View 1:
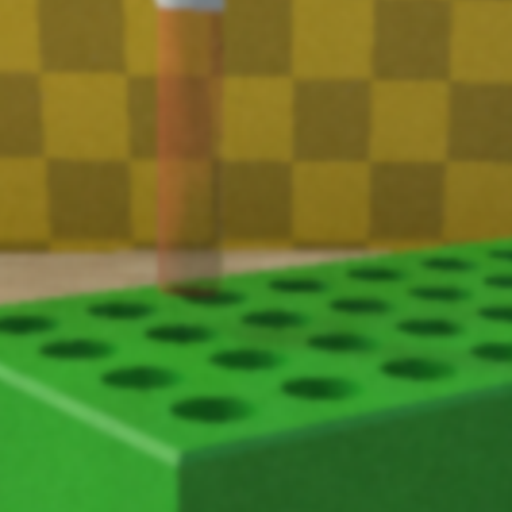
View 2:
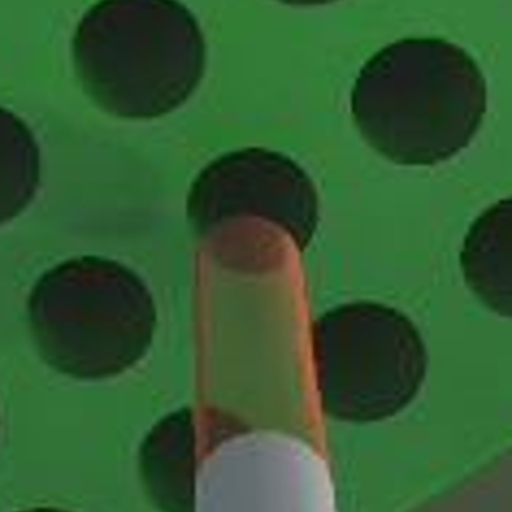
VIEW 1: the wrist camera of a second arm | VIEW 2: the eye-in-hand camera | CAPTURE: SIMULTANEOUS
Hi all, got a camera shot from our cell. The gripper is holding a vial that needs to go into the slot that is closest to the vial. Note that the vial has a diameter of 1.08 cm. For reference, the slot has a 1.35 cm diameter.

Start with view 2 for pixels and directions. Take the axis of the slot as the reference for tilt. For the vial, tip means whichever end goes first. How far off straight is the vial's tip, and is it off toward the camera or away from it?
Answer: 3°, toward the camera

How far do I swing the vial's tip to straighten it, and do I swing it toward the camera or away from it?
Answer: 3°, away from the camera

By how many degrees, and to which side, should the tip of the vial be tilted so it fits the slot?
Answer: 2° to the left

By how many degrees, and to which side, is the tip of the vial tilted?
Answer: 2° to the right

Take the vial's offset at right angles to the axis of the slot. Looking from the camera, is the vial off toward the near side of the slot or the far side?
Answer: Far side

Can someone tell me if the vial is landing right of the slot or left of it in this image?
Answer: It's landing left of it.

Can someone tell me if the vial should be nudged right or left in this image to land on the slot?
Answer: It should be nudged right.
